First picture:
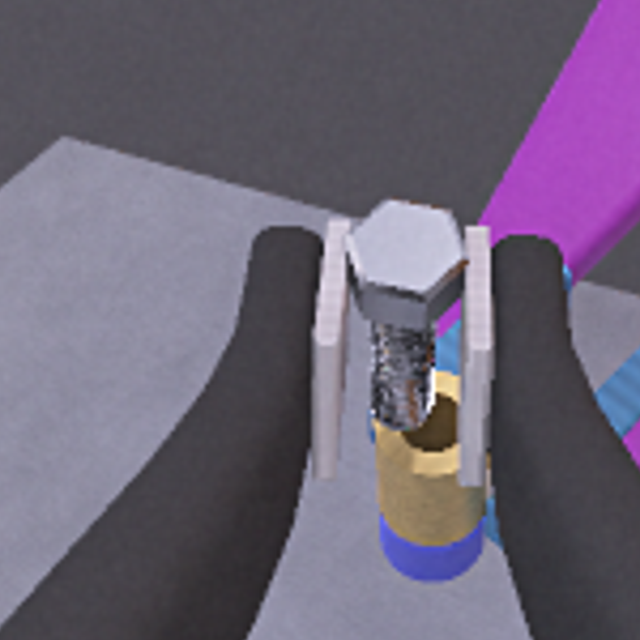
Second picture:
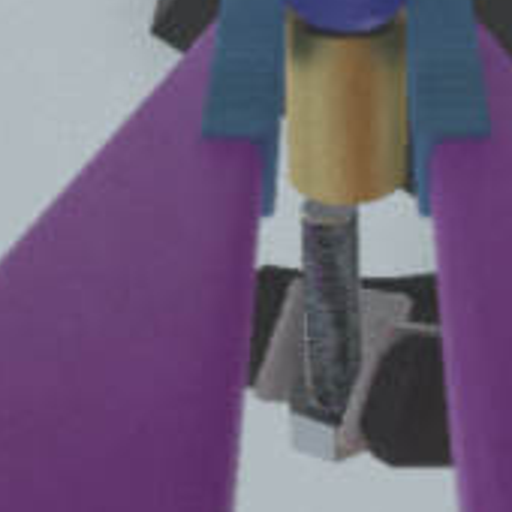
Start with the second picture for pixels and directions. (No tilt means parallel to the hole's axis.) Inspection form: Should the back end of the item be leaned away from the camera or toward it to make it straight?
The back end should be leaned 2° away from the camera.
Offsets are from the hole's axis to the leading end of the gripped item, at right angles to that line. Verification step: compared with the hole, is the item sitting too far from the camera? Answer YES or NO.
YES
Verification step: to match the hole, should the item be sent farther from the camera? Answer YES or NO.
NO
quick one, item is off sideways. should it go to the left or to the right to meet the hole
to the right
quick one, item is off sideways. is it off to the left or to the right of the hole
to the left
